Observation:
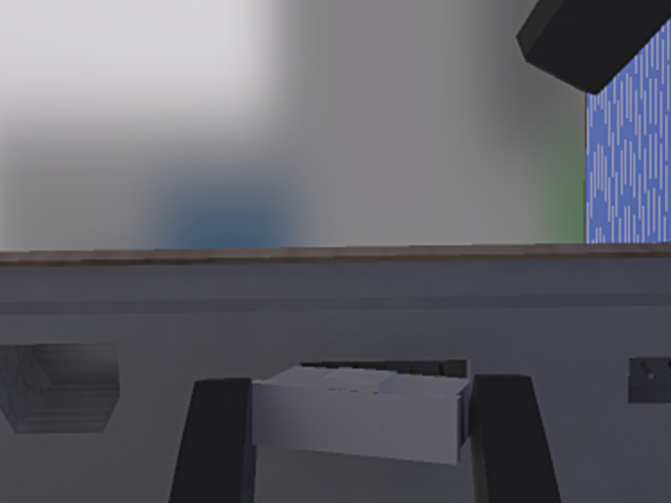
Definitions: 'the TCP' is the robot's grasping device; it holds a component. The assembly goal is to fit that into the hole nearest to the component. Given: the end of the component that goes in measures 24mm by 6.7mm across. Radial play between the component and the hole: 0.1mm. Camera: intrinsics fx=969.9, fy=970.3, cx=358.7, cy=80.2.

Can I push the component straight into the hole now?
Not yet. Tilt the component's back end 15.6 degrees right and 14.8 degrees away from the camera, pivoting on its leading end. Move the component 1 mm right and 3 mm away from the camera. Then push it straight in.

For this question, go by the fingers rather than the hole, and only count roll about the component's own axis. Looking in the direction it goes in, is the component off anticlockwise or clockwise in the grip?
clockwise

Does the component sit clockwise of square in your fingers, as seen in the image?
Yes
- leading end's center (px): x=381, y=398
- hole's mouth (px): x=384, y=384
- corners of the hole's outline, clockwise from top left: x=299, y=362, x=469, y=359, x=469, y=406, x=300, y=408
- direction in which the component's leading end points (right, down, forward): [0.28, 0.11, 0.95]
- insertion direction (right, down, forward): [0.00, -0.12, 0.99]
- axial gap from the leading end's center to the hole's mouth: 11 mm
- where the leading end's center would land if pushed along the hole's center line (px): x=379, y=364
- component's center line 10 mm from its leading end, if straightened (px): x=383, y=435
